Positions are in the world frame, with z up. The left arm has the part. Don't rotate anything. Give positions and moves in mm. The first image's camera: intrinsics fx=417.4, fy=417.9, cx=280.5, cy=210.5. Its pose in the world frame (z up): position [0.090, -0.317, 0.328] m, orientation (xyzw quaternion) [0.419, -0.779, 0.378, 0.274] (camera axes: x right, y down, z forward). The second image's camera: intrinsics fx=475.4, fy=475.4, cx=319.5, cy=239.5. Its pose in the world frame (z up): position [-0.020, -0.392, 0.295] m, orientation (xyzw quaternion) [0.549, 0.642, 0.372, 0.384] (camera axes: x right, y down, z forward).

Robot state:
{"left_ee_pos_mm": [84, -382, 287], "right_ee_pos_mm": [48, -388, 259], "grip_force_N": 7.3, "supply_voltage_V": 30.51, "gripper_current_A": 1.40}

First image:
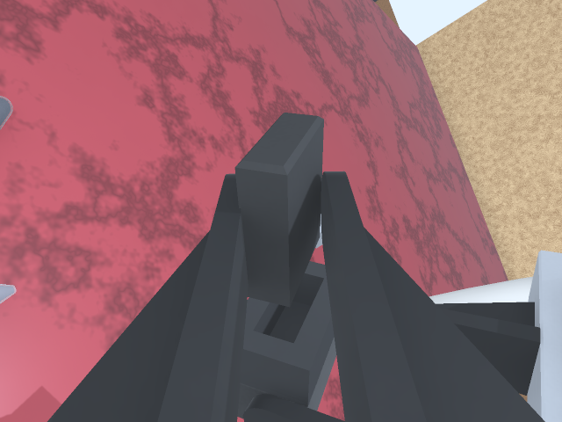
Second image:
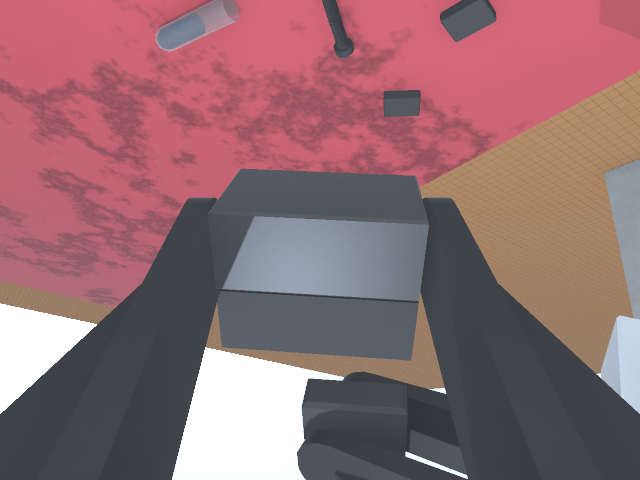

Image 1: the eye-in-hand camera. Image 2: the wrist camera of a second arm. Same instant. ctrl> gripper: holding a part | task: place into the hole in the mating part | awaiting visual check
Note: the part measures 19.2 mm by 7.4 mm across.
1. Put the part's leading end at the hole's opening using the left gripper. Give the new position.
[74, -391, 277]
